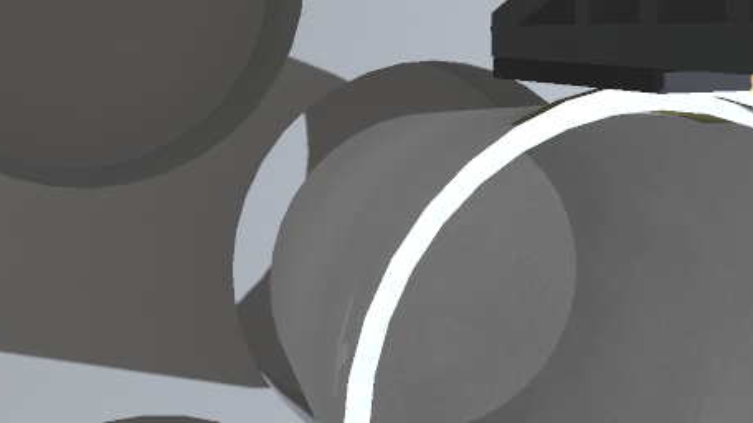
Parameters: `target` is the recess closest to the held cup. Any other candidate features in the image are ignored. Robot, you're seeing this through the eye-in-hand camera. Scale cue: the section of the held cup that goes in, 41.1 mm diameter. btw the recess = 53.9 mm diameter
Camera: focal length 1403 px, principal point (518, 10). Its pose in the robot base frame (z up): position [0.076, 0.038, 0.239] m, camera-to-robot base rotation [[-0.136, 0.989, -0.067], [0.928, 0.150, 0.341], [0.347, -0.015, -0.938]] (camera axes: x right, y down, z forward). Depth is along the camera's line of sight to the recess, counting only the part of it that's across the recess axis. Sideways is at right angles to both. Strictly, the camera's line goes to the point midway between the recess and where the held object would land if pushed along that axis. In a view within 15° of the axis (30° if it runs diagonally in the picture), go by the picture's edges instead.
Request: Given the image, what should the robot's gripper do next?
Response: It's lined up and straight, so slide it straight in.

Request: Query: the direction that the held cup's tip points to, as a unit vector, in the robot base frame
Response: [0.00, 0.01, -1.00]

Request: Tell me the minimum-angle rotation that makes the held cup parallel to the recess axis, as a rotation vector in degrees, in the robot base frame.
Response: [-1, 0, 0]

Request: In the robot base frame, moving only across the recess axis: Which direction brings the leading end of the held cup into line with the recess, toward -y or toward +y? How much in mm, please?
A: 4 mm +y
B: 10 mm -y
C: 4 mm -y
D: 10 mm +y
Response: A

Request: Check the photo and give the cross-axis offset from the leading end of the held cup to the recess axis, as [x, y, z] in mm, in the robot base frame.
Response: [-0.6, 3.6, 0.0]

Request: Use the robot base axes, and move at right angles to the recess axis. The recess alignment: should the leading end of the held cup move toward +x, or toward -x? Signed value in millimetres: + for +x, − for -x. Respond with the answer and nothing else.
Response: -1

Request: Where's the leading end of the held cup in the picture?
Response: (431, 274)

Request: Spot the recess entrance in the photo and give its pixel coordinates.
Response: (432, 258)

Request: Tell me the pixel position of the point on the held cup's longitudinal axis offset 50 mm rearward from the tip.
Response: (579, 360)

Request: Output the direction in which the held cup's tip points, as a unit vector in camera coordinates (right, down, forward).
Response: [-0.34, 0.01, 0.94]

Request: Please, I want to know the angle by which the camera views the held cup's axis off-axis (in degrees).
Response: 18.8°

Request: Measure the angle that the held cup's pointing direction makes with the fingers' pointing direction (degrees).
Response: 0.0°

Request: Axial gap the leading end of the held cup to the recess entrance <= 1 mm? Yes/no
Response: No

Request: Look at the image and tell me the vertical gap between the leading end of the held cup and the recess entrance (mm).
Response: 12 mm

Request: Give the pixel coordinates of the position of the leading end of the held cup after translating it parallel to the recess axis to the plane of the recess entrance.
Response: (406, 260)

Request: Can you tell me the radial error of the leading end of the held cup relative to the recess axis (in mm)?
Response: 4 mm
